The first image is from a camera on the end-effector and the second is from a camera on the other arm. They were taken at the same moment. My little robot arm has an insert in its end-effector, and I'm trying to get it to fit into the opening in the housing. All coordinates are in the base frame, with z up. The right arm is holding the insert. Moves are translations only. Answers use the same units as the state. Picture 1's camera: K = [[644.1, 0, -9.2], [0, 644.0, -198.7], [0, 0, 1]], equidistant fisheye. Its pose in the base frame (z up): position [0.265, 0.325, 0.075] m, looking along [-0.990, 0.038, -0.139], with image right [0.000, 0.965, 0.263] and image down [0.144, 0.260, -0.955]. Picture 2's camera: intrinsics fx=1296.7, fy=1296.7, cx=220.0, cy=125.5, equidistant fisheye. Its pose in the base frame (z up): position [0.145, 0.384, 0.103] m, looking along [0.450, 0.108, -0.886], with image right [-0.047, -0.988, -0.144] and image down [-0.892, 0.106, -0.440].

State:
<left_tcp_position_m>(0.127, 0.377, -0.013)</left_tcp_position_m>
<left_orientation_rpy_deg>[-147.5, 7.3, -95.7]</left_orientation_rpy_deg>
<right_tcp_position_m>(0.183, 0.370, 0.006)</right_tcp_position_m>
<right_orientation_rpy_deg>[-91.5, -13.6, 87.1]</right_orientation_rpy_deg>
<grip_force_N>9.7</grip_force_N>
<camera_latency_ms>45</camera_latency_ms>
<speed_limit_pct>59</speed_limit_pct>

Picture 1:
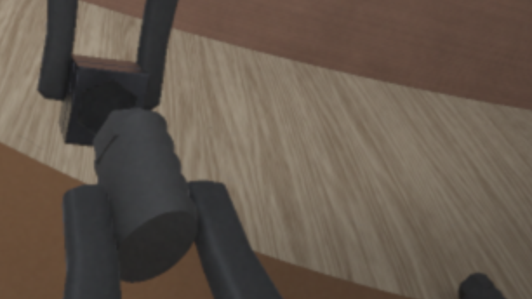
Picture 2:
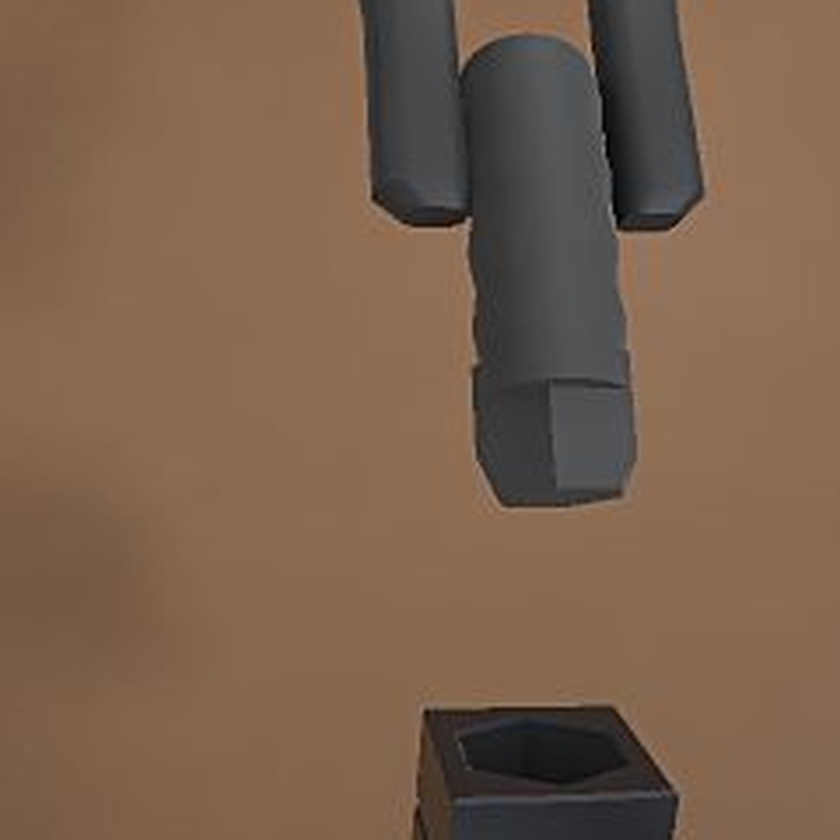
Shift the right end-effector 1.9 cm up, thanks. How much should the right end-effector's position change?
(0.000, 0.000, 0.019)

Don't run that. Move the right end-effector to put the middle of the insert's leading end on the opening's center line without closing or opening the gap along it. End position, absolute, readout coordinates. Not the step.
(0.183, 0.369, 0.005)
